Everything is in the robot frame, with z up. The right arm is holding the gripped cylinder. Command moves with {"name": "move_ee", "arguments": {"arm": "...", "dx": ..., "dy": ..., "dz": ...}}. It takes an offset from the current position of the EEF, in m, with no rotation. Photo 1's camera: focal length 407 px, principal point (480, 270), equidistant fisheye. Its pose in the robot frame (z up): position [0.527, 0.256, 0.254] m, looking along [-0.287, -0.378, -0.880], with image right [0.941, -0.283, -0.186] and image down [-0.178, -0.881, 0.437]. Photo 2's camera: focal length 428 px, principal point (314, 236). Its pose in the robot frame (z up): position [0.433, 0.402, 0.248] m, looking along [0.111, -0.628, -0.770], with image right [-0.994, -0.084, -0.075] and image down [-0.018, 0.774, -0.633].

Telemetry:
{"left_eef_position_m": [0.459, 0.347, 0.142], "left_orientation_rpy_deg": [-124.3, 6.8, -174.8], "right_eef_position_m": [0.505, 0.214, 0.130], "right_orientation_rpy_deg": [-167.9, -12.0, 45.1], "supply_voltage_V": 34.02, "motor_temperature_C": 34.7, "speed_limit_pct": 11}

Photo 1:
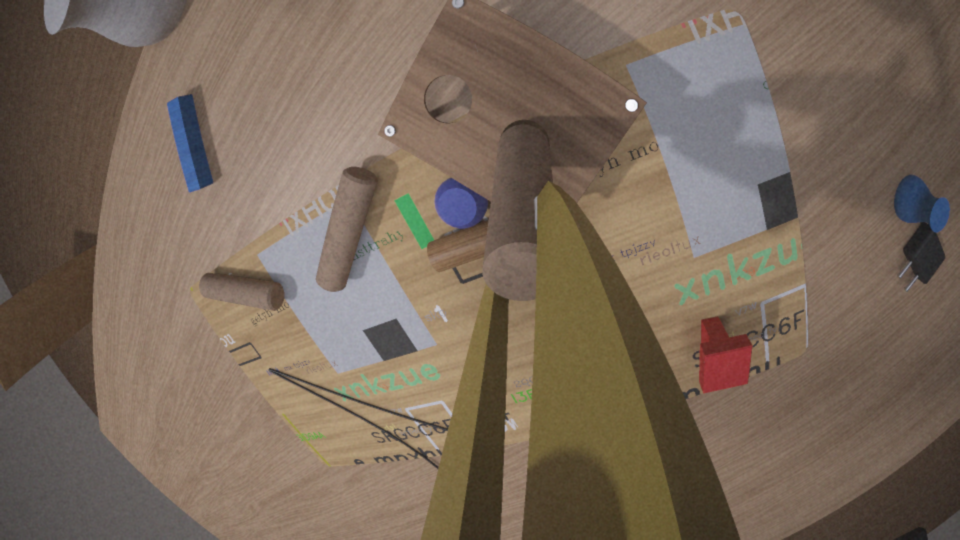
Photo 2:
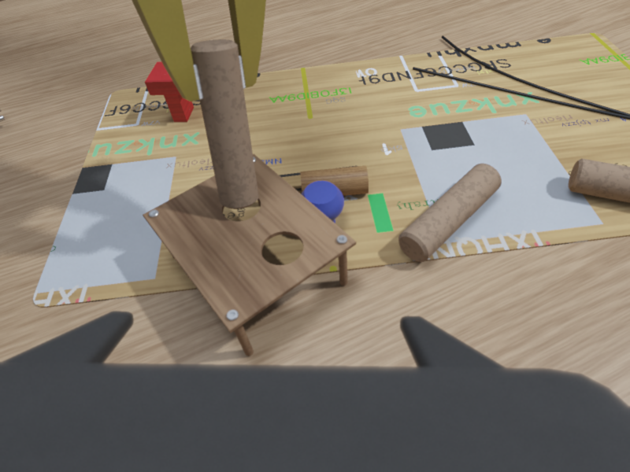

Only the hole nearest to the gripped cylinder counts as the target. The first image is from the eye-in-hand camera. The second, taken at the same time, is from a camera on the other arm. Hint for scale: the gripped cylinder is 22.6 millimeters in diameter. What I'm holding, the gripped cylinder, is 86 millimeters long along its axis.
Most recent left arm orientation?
[-124.3, 6.8, -174.8]
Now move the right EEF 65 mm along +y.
{"name": "move_ee", "arguments": {"arm": "right", "dx": 0.000, "dy": 0.065, "dz": 0.000}}
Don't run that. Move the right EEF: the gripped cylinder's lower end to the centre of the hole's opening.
{"name": "move_ee", "arguments": {"arm": "right", "dx": 0.000, "dy": 0.000, "dz": -0.005}}
